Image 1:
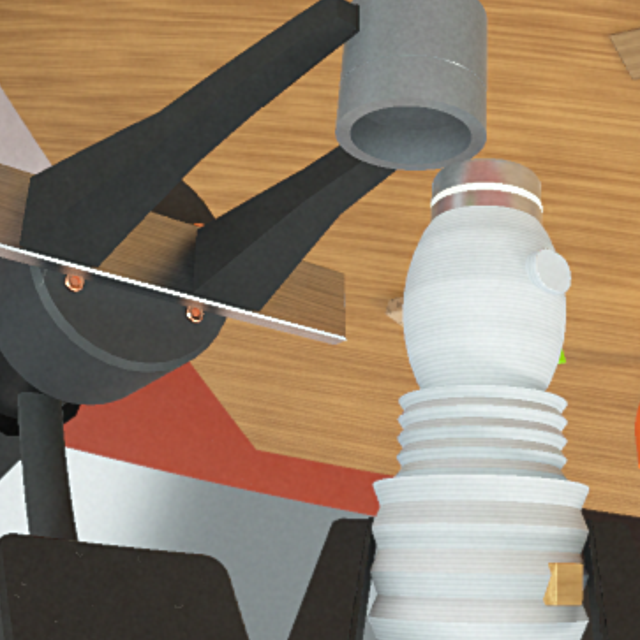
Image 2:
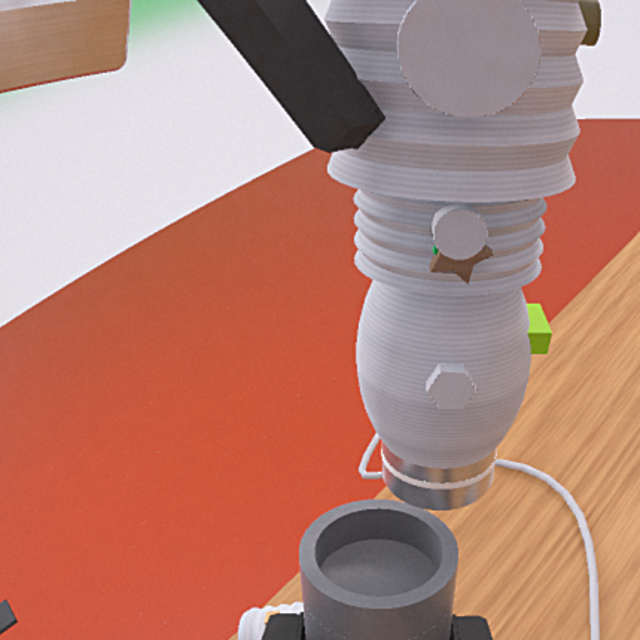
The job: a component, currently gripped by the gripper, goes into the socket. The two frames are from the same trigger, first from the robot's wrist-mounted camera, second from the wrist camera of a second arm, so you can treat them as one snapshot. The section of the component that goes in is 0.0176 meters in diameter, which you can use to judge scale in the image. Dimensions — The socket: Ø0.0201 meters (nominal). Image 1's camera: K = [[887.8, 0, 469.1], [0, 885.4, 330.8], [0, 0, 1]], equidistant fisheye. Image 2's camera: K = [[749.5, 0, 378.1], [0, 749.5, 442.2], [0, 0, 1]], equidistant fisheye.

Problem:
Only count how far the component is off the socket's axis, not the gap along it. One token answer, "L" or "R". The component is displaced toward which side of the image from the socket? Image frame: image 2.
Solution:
R
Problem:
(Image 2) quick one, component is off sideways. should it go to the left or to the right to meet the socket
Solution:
to the left
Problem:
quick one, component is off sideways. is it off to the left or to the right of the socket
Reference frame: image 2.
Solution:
to the right
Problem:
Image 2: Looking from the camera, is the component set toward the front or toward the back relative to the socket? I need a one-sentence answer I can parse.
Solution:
It is set toward the back.
